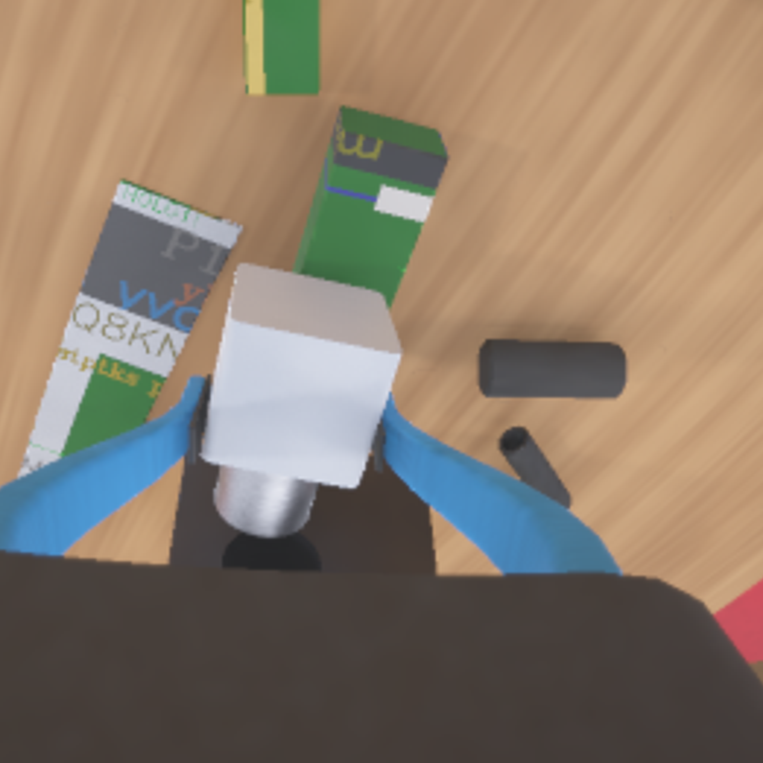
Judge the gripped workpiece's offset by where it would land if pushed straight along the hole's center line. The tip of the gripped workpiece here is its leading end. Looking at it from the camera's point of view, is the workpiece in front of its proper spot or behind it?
behind
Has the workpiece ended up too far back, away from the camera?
Yes
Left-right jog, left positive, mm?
-4 mm
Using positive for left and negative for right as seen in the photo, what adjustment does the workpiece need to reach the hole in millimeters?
-4 mm
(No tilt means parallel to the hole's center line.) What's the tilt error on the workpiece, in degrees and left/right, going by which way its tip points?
8.5° left
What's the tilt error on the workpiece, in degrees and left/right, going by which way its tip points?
8.5° left
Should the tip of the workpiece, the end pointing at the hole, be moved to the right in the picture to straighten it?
Yes
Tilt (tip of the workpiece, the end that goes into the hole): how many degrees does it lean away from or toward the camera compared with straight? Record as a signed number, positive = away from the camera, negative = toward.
-15.0°
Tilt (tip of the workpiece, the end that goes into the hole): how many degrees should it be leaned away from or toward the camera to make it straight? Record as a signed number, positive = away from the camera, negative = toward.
15.0°
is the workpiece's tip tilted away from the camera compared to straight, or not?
no
